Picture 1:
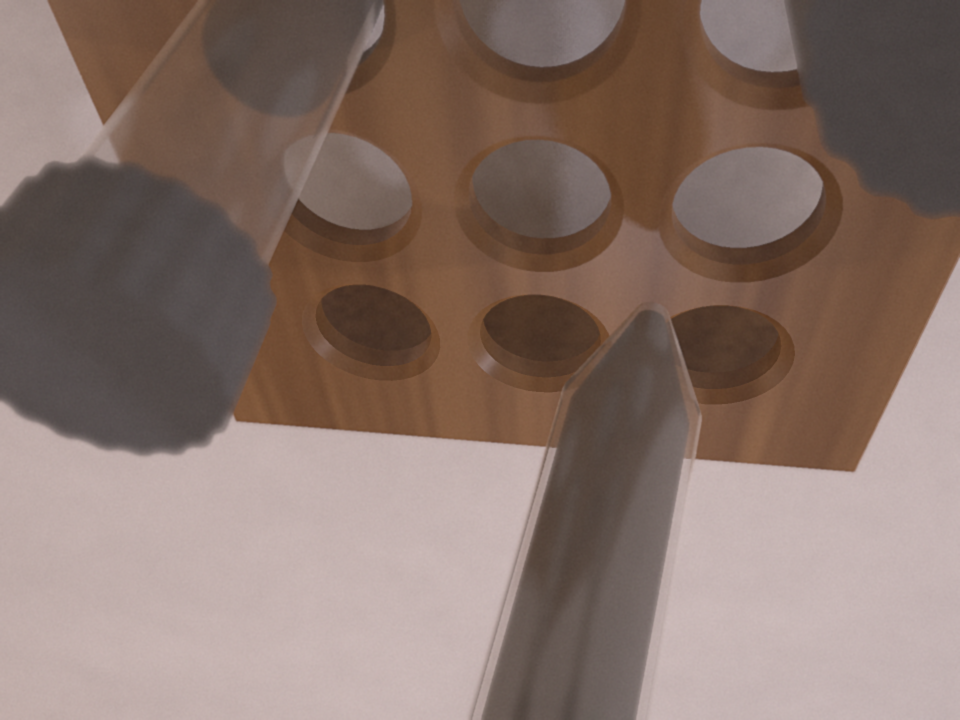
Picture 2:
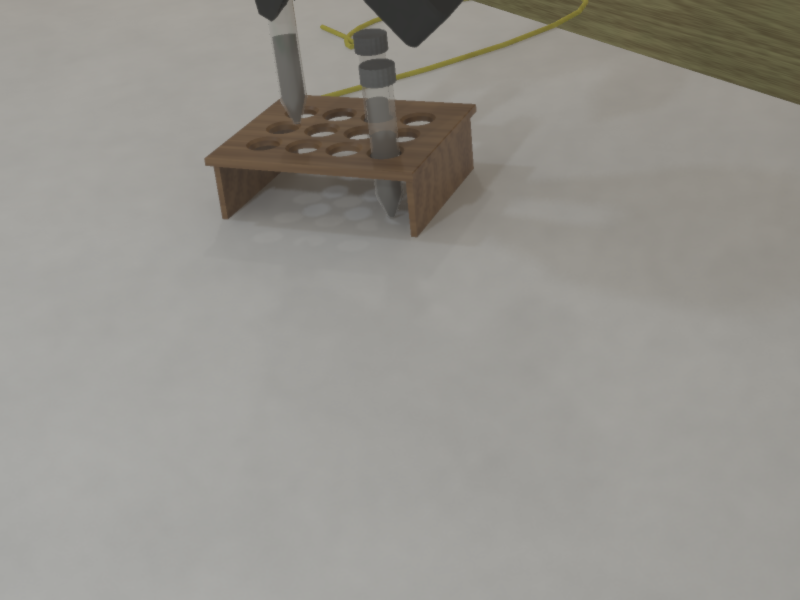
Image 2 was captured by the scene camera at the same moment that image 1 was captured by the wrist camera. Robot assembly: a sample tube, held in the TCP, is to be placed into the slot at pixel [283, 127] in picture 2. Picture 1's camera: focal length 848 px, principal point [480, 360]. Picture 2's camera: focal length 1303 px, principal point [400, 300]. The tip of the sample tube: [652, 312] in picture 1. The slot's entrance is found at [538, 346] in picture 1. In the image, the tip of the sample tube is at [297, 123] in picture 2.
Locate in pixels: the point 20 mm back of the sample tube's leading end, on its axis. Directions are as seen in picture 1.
[610, 493]
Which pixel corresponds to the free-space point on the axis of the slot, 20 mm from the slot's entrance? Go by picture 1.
[520, 491]
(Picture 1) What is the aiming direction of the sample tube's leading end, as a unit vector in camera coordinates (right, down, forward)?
[0.29, -0.79, 0.54]
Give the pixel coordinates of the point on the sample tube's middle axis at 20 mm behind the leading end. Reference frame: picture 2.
[290, 80]
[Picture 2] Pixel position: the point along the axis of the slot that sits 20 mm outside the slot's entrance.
[277, 87]
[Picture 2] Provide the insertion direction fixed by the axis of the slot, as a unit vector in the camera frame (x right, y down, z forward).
[0.09, 0.87, 0.48]
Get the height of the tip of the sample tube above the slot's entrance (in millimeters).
7
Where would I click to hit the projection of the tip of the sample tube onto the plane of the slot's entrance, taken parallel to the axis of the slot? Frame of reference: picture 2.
[299, 138]
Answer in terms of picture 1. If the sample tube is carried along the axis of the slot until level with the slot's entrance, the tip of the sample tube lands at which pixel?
[652, 261]
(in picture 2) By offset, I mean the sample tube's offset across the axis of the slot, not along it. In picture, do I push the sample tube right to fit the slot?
No
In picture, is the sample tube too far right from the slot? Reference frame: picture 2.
Yes
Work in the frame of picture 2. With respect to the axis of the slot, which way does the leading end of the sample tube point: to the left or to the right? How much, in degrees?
1° right
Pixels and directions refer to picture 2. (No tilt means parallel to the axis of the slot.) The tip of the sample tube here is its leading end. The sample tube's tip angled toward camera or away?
toward
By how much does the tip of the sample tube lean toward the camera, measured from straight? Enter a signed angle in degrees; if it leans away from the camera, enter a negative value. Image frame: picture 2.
11°
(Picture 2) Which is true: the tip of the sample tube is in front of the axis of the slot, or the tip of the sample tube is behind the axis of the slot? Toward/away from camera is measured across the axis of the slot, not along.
In front
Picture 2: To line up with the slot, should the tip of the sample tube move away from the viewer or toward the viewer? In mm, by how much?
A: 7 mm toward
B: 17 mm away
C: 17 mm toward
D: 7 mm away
B
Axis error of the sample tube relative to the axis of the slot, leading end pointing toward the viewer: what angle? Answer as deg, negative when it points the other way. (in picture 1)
6
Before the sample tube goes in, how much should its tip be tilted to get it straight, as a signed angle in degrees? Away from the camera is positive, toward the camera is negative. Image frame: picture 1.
+6°
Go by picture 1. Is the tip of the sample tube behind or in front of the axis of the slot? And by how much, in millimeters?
14 mm in front
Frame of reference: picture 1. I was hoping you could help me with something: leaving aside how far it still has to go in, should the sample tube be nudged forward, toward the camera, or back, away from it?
back
